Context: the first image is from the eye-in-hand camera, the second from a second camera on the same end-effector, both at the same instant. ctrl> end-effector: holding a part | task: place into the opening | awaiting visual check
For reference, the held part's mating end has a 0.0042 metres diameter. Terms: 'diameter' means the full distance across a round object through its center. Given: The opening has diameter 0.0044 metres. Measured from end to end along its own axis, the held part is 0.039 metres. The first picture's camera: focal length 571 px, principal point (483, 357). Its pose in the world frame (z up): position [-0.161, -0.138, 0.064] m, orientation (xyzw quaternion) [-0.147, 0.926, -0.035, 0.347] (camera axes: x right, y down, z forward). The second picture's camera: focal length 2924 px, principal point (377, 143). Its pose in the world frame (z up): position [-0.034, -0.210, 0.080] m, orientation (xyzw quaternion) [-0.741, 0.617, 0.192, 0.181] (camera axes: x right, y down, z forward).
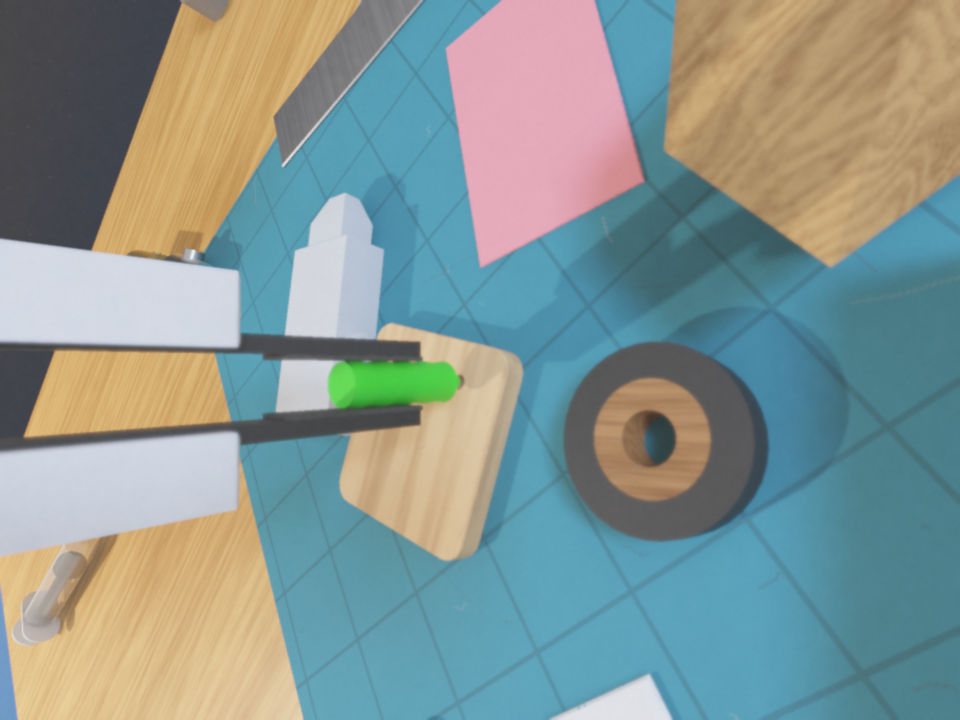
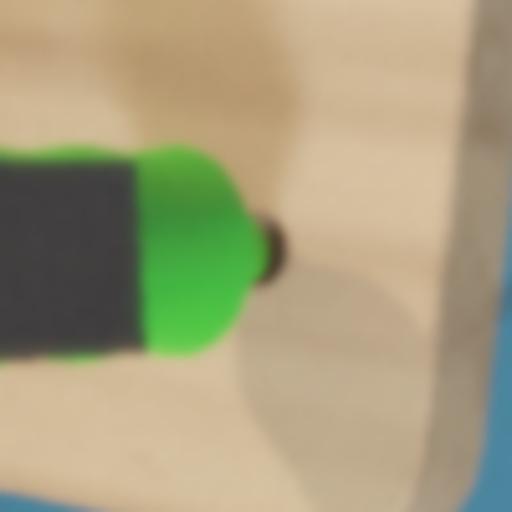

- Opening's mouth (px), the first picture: (458, 382)
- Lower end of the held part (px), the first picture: (454, 381)
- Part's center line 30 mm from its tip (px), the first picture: (371, 384)
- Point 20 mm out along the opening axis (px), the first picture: (407, 371)
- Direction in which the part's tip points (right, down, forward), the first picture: [0.64, 0.01, 0.77]
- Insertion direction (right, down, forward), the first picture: [0.63, 0.17, 0.76]
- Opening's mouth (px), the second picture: (256, 249)
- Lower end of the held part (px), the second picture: (238, 249)
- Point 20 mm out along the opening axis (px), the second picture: (36, 249)
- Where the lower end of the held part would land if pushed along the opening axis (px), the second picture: (255, 249)
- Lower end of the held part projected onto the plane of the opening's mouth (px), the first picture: (458, 382)
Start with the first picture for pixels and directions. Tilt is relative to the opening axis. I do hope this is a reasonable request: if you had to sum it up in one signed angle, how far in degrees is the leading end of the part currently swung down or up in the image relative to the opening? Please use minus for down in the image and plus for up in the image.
+9°
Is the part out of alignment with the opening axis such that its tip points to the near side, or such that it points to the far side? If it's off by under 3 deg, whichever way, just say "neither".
neither
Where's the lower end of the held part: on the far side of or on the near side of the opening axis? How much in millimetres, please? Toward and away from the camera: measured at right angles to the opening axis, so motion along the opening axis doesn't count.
0.0 mm
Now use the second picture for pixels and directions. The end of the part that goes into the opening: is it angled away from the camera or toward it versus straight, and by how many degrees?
Toward the camera, 9°
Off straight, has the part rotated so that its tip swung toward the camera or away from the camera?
Toward the camera
